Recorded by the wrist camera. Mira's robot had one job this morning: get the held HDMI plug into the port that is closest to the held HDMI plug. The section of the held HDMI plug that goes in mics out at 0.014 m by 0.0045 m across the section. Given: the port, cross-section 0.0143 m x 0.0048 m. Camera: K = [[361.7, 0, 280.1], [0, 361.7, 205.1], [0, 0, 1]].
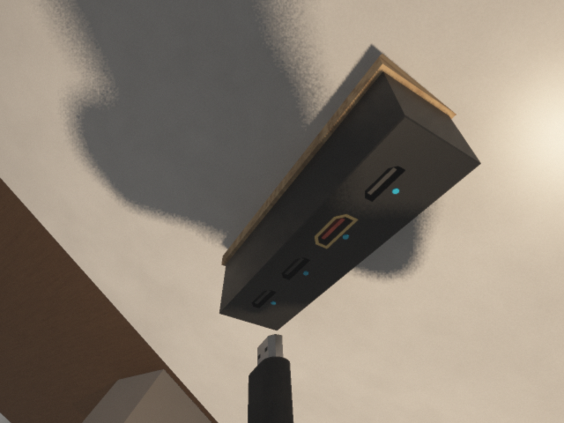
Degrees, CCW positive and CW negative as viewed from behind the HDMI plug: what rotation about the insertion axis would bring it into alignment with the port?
-7°
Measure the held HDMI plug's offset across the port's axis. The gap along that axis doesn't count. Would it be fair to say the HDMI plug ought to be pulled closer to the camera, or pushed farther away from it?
pushed
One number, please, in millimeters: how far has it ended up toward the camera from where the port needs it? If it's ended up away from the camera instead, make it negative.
+4.8 mm
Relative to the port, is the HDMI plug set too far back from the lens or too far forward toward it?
Too far forward toward the lens, 4.8 mm.
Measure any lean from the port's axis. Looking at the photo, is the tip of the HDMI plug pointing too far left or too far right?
It's pointing too far left.
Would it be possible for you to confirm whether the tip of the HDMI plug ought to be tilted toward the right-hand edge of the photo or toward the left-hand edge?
It ought to be tilted toward the right-hand edge.
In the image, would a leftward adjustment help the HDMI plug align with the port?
Yes
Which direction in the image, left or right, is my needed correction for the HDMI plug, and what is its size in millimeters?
Left, 2.7 mm
